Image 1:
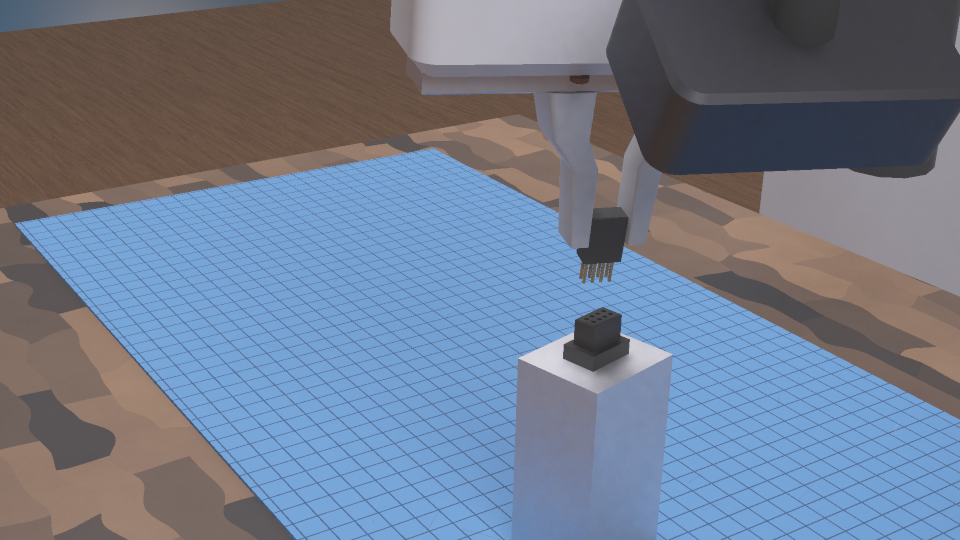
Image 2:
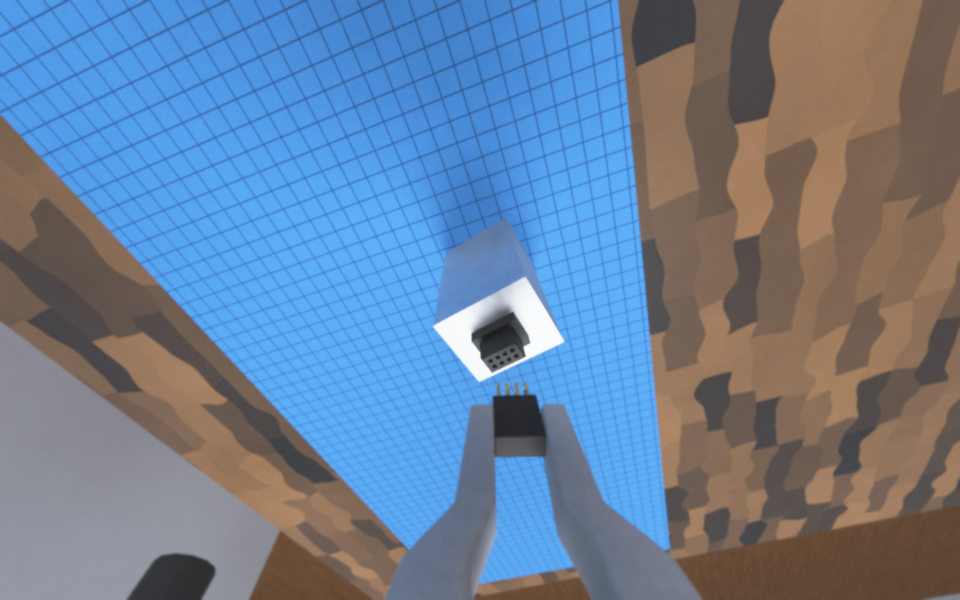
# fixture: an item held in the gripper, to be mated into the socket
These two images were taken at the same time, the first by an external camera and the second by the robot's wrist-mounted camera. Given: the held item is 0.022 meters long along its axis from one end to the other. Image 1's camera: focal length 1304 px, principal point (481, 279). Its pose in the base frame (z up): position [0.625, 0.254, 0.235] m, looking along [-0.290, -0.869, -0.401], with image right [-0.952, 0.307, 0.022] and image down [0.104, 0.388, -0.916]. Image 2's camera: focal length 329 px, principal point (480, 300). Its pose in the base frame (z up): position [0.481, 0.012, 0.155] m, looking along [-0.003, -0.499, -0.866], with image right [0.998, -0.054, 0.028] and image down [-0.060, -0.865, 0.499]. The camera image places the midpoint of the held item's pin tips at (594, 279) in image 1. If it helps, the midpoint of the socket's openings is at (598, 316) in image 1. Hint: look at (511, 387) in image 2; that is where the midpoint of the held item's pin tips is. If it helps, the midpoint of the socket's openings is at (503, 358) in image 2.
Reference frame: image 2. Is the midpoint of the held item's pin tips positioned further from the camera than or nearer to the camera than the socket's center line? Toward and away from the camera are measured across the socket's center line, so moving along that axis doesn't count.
further
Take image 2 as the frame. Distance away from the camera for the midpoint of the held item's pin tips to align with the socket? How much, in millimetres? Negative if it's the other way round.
-1.5
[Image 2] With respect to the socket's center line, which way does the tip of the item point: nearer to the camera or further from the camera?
further
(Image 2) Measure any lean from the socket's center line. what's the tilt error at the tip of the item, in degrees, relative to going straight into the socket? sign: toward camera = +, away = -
-10°
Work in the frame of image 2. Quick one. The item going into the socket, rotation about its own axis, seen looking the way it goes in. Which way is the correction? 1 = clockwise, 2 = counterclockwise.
2
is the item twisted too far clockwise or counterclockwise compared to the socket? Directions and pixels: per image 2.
clockwise
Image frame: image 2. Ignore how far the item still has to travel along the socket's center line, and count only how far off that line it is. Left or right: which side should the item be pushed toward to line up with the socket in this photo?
left
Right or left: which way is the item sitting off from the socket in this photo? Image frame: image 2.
right
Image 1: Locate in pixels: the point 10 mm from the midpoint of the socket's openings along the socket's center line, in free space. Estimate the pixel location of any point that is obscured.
(600, 284)
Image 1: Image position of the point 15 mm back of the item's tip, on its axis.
(602, 233)
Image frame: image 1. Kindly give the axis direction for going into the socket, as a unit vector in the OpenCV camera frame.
[-0.02, 0.92, 0.40]
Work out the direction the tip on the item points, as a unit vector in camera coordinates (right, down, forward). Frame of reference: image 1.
[-0.09, 0.84, 0.54]
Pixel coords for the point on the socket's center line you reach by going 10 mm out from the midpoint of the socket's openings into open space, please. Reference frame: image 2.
(506, 381)
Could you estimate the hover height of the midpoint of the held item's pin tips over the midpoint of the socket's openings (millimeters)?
11.0
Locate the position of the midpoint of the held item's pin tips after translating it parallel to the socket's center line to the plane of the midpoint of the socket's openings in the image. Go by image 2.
(507, 361)
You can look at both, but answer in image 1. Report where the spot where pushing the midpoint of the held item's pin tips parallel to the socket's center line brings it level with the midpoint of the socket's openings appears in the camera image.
(592, 314)
